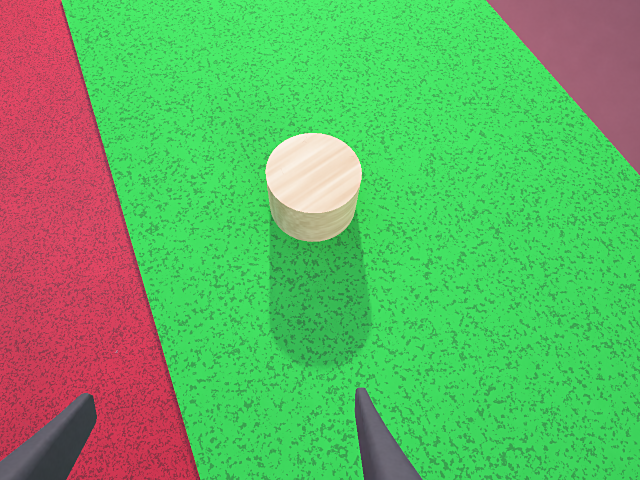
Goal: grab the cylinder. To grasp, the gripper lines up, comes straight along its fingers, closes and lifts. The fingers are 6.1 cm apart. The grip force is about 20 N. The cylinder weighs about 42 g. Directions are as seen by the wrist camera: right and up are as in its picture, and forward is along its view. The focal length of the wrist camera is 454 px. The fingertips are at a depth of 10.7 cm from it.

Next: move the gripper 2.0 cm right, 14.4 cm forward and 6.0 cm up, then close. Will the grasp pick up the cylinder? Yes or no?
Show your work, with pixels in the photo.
Open fingertips: (261, 201) and (371, 201)
Their height above the table: 2.0 cm
Way in: clear.
The fingers overlap it by 2.0 cm from their tips.
Width at the pads: 4.7 cm
Once gripped, the pads press on it about 20° from head-on.
Weight: about 42 g
Center of mass: (313, 188)
The pads can hold that.
Answer: Yes

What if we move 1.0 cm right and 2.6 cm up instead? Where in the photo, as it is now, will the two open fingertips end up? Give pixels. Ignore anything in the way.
(136, 297) and (395, 293)

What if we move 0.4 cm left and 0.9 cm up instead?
(78, 367) and (338, 362)
